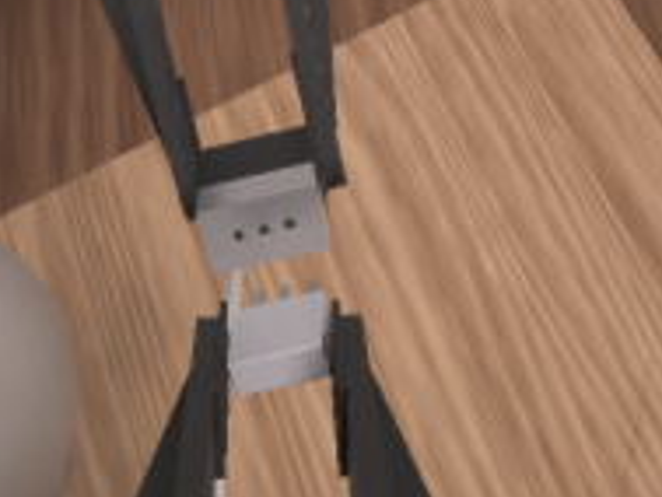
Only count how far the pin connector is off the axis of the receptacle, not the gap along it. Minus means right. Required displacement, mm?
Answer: 2.7 mm
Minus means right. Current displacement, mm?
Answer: -2.7 mm
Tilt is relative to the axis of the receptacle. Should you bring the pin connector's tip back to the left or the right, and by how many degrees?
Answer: The left, 2.5°
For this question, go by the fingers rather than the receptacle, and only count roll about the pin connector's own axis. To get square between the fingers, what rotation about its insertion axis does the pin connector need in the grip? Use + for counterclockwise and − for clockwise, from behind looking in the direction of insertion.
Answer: -14.9°
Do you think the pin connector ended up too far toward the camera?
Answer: No
